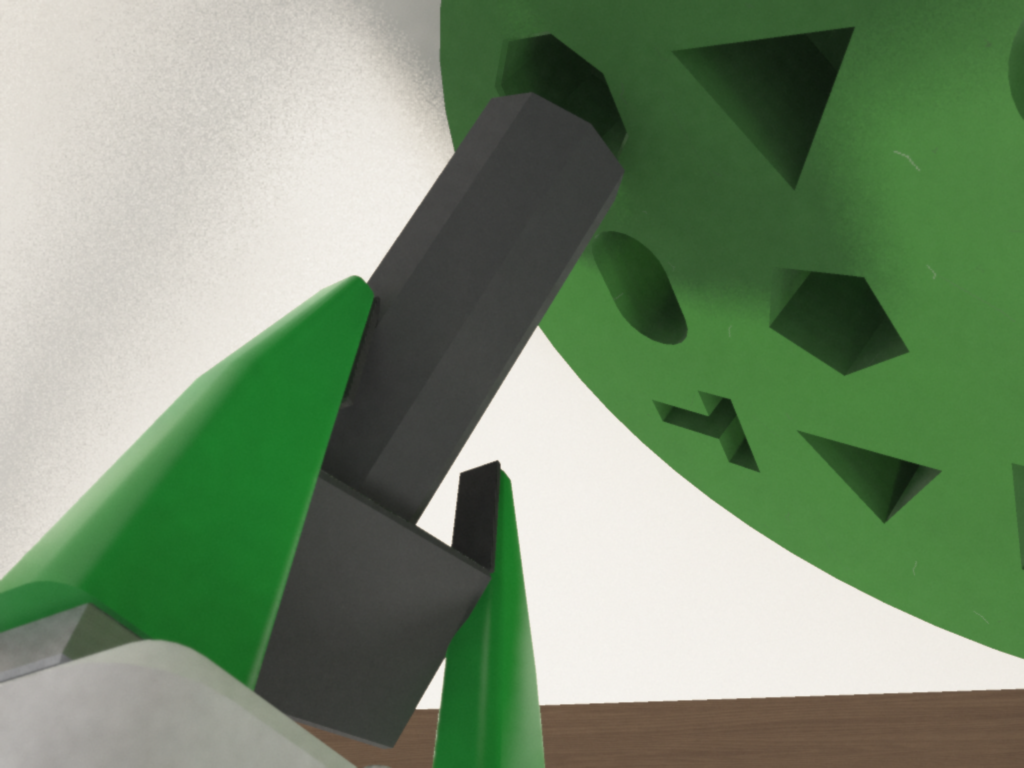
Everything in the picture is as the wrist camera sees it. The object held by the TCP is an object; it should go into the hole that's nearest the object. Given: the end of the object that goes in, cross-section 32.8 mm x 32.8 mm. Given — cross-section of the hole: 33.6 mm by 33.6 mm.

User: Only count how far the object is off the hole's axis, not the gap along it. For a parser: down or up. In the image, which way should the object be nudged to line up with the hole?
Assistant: up

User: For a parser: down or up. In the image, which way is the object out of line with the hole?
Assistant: down

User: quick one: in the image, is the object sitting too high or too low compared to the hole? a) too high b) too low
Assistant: b

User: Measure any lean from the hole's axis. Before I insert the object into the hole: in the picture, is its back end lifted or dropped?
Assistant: Dropped

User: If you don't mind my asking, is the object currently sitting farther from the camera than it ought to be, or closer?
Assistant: closer

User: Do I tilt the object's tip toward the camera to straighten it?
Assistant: No.

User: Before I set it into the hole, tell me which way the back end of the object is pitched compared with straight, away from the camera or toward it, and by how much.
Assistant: Away from the camera by 6°
